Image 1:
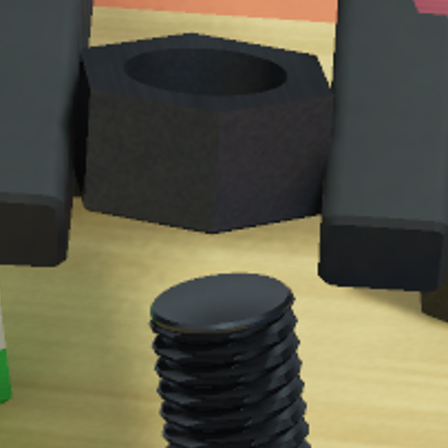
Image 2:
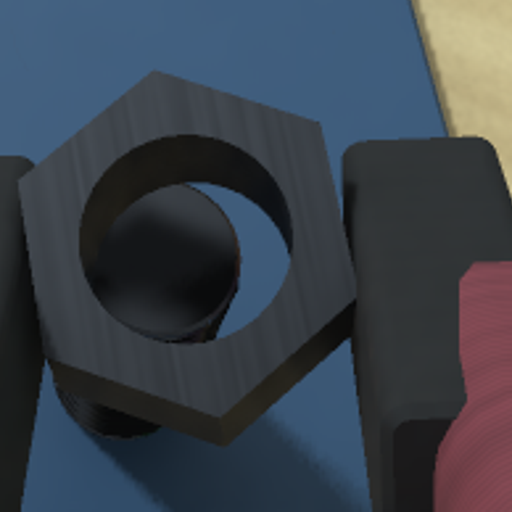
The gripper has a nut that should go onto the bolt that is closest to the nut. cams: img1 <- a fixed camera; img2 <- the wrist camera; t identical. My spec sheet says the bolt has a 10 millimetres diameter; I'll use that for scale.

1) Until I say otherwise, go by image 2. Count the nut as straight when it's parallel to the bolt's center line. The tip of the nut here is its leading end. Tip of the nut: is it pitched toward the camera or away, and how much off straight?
Away, 6°
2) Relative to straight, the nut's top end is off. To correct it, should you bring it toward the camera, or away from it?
away
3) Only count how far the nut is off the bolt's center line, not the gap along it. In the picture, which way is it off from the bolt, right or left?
right
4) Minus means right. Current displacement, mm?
-2 mm
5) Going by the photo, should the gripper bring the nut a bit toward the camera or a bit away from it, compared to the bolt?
A bit away from the camera, 3 mm.
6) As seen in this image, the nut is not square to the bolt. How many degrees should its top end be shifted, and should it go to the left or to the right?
8 degrees, to the right
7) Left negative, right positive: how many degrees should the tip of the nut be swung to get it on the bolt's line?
-8°
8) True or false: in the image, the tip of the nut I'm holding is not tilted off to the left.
True
